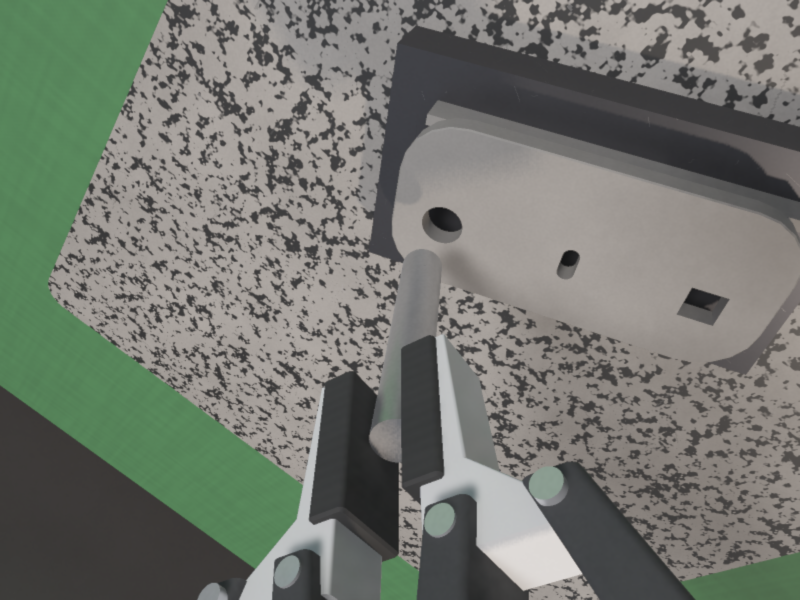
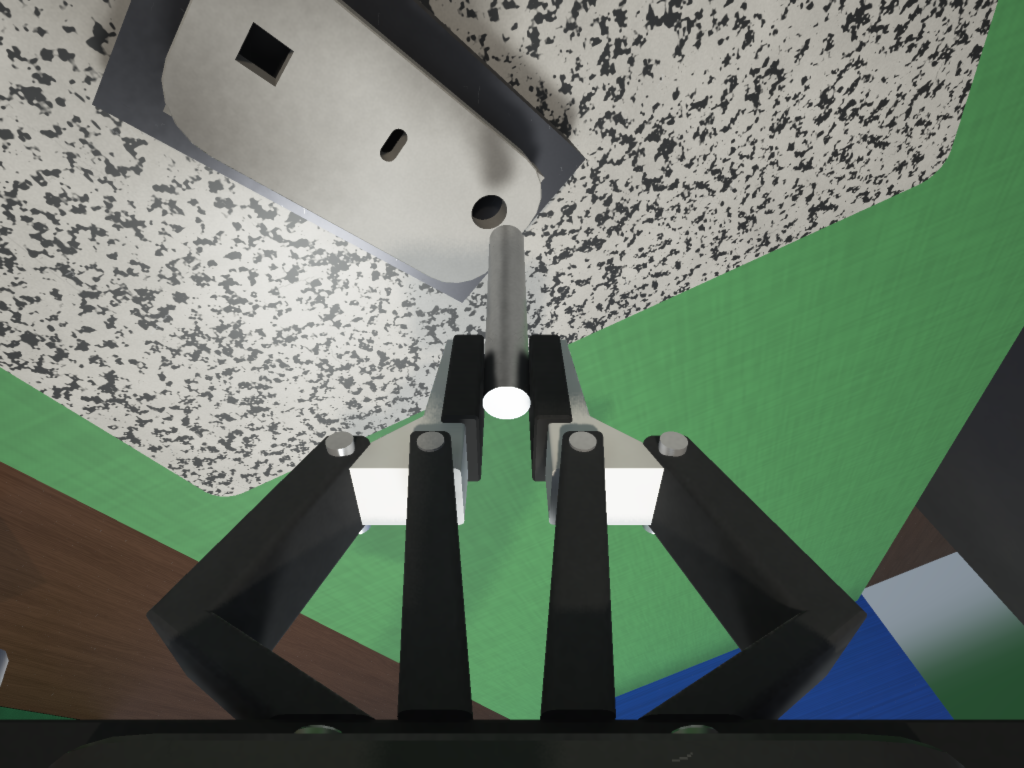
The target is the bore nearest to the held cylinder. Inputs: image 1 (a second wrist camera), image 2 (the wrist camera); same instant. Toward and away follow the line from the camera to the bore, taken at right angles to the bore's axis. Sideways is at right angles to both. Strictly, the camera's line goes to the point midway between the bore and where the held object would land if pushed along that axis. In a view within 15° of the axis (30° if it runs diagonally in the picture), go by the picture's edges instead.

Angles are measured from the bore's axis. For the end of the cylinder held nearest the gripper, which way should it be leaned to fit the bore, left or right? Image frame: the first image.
left
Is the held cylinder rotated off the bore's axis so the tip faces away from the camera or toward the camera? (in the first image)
away
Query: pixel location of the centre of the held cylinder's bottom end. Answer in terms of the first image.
[422, 266]
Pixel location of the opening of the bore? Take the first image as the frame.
[441, 225]
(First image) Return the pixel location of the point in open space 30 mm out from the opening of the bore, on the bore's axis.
[408, 288]
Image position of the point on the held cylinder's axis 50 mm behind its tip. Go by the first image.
[405, 387]
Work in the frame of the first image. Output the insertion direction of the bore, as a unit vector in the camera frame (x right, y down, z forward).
[0.32, -0.60, 0.74]
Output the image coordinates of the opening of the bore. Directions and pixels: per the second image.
[489, 212]
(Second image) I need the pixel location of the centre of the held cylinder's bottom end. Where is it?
[506, 240]
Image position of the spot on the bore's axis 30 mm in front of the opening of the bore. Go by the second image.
[515, 263]
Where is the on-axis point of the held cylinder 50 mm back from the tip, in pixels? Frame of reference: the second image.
[506, 355]
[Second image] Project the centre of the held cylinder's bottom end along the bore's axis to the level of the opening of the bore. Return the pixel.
[490, 209]
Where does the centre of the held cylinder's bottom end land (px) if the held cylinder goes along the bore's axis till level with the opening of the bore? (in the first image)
[442, 228]
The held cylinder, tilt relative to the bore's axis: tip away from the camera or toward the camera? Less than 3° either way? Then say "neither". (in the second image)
away
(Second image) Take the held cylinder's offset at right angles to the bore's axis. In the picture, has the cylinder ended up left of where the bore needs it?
No
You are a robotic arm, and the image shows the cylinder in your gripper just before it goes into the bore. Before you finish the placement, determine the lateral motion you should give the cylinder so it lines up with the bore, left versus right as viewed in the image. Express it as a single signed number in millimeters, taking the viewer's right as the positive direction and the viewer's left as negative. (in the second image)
-1 mm
